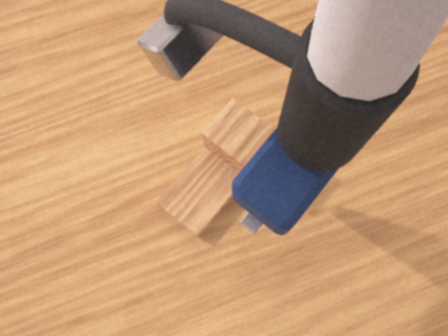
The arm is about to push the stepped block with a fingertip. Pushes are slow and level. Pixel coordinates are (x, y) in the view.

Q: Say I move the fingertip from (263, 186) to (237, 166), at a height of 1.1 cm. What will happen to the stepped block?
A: It slides along with almost no turn.
